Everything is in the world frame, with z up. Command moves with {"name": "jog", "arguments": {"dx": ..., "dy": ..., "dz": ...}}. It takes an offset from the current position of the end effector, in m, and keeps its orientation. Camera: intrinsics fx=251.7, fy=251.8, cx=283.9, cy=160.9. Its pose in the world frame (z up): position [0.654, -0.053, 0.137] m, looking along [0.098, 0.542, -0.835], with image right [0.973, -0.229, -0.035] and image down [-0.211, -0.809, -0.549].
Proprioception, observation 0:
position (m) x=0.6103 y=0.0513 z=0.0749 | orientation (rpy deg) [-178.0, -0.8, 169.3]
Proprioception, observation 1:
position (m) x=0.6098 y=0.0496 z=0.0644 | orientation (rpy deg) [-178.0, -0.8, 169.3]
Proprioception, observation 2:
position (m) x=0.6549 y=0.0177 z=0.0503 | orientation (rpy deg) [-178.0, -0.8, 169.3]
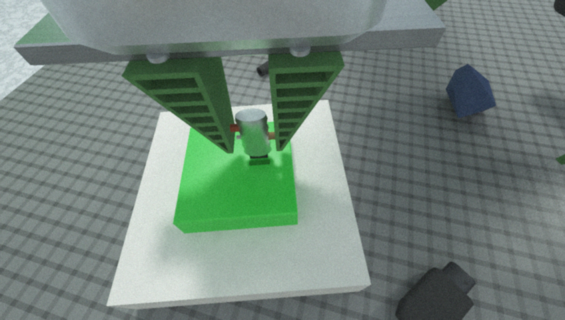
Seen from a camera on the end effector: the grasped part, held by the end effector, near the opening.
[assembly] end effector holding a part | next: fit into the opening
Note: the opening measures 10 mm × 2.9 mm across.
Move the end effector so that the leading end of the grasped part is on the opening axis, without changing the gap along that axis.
{"name": "jog", "arguments": {"dx": -0.0004, "dy": -0.0030, "dz": 0.0000}}

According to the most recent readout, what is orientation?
[-178.0, -0.8, 169.3]
